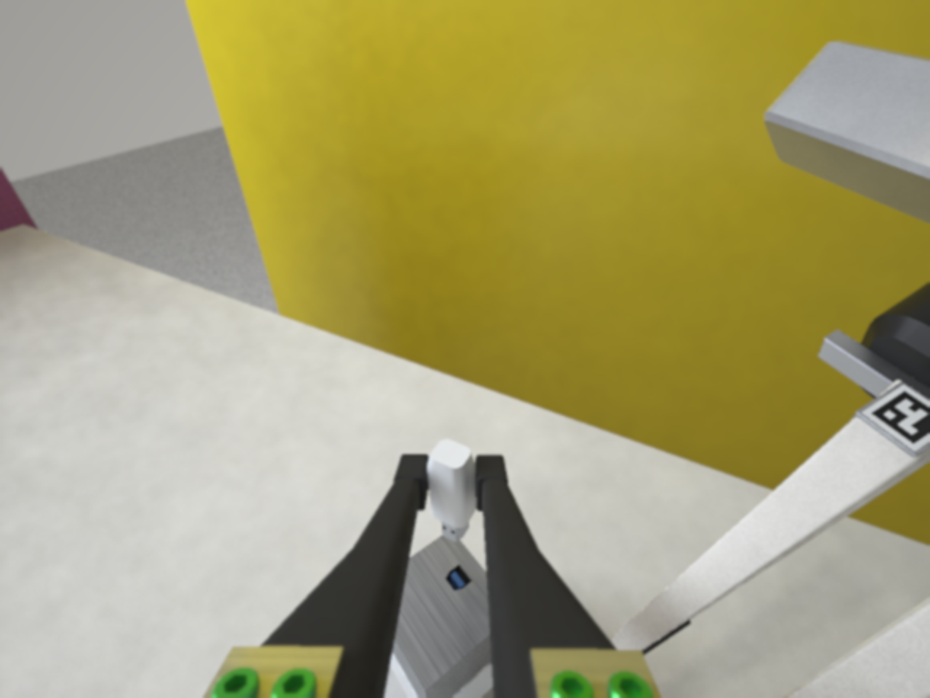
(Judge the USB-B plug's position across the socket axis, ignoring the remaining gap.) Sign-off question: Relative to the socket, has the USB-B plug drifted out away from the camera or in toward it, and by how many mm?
Out away from the camera, 2.6 mm
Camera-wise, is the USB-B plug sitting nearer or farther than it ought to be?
farther
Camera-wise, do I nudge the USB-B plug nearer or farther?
nearer
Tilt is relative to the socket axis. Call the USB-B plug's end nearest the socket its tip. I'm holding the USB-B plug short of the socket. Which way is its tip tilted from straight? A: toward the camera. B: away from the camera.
A
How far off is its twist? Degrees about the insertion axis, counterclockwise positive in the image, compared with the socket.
+23
